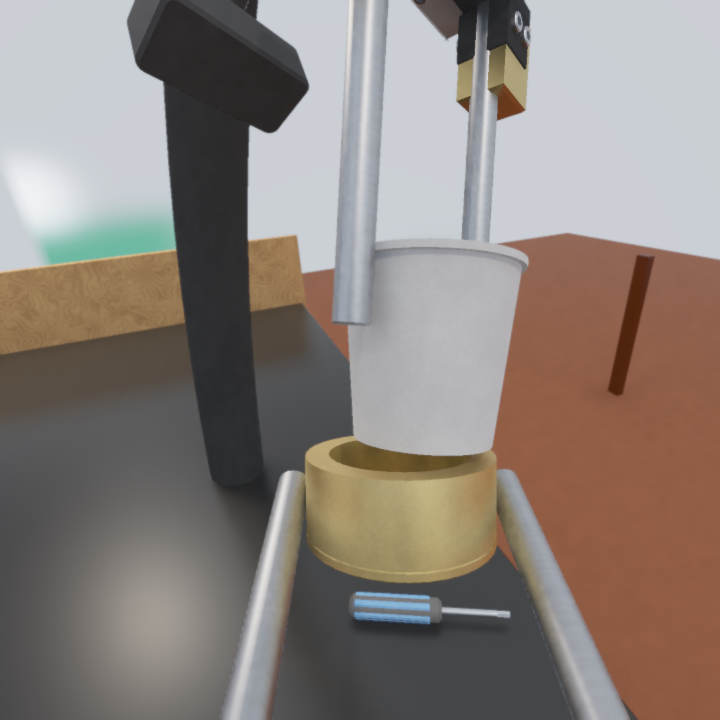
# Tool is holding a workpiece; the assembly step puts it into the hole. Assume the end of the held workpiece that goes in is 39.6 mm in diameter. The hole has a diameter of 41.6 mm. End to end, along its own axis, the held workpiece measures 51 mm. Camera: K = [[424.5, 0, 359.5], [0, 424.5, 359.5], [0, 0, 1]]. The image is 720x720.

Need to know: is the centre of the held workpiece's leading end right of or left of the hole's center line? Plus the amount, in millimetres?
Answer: 6.6 mm right
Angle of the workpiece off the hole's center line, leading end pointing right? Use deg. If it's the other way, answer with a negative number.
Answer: -3
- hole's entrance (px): (399, 451)
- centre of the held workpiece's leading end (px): (421, 438)
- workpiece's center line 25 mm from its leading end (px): (425, 353)
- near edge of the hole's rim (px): (397, 472)
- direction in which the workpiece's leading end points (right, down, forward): [-0.05, 1.00, 0.02]
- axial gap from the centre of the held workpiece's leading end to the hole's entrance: 4.3 mm
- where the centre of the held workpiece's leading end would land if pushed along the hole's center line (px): (421, 453)
